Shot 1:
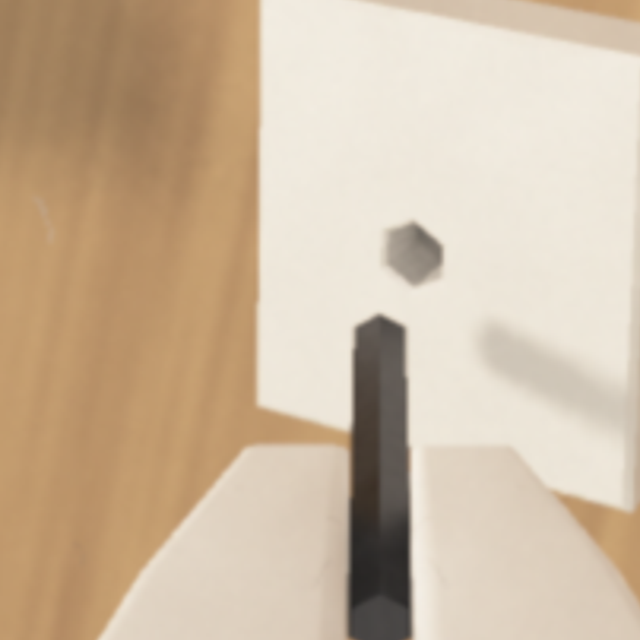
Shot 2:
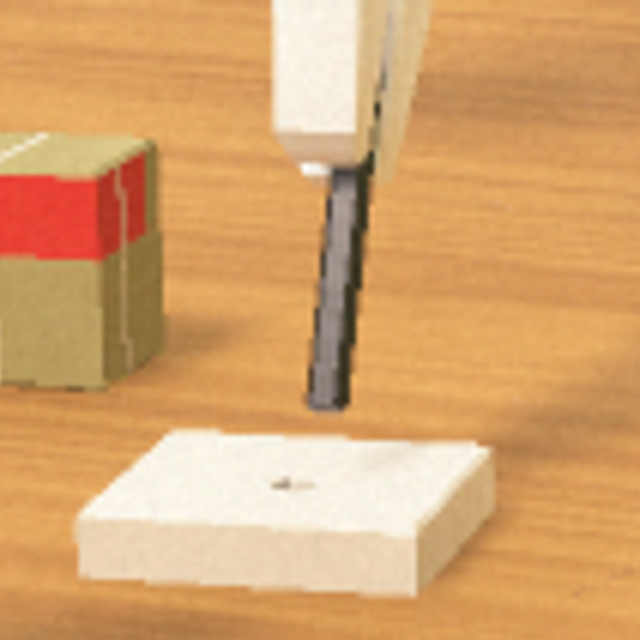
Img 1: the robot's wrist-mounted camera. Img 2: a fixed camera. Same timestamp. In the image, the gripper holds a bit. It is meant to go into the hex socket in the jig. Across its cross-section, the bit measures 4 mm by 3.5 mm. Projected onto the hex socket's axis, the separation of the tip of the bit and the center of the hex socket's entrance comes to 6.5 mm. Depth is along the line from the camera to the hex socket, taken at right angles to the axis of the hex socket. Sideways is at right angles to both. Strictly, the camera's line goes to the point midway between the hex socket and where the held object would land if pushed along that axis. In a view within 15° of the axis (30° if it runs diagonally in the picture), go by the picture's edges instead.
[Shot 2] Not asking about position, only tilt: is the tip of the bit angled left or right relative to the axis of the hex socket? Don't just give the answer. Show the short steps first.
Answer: Tip at [326, 410]
20 mm back along its center line: [349, 188]
If it were straight, that would be at [321, 185]
The difference has a component of 29.1 px right
At about 11.27 px/mm, that's 29.1 / 11.27 = 2.6 mm
Its rear end leans asin(2.6 / 20) = 7° that way, so its tip points left
Final answer: Left
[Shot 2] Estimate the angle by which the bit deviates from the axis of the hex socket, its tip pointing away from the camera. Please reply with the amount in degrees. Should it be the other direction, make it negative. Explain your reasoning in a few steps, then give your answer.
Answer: If it were straight, the bit would be seen about 76° from end-on
It's seen about 102° from end-on
Its rear end leans 102 - 76 = 26° away from the camera, so its tip points toward the camera
Final answer: -26
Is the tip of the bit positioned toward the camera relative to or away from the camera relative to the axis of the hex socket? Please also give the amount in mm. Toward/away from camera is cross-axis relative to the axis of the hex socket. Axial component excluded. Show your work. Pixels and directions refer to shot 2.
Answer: Shot 2: tip at [326, 410], hex socket at [295, 483]
Shot 1: tip at [379, 339], hex socket at [412, 257]
Let g be the gap along the axis, d the offset away from shot 2's camera, and s the offset to the right in shot 2
s ≈ 2.9 mm
In shot 2 it looks 6.3 mm out along the axis: 0.96 g + 0.26 d = 6.3
In shot 1 it looks 4.9 mm out along the axis: 0.59 g - 0.69 d + 0.42 s = 4.9
Solving: g = 6.5 mm, d = 0.2 mm
Final answer: 0.2 mm away
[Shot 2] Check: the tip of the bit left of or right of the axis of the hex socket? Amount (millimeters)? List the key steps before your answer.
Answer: Tip at [326, 410], hex socket at [295, 483]
Gap along the axis ≈ 6.5 mm
Pushed straight in, it lands at [327, 482]
Its miss has a component of 32.0 px right
Scale that way ≈ 11.07 px/mm
Offset = 32.0 / 11.07 = 2.9 mm
Final answer: 2.9 mm right
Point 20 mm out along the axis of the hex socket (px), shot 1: [261, 388]
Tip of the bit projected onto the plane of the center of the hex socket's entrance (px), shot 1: [424, 298]
